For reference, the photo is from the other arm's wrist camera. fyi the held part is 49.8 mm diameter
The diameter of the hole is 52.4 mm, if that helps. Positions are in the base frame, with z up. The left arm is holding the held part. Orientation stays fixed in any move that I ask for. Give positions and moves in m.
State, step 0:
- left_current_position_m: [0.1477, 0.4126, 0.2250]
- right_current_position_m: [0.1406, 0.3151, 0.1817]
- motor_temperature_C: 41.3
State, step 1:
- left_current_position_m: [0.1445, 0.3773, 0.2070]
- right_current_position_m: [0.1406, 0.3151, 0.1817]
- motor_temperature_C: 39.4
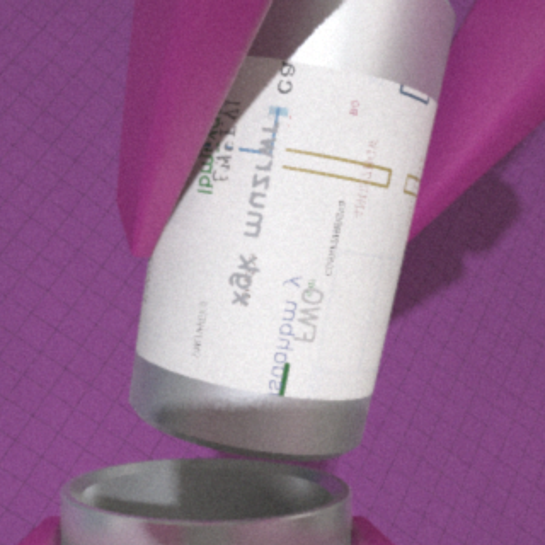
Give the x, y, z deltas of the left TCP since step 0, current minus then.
[-0.0032, -0.0353, -0.0180]
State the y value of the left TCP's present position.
0.3773 m
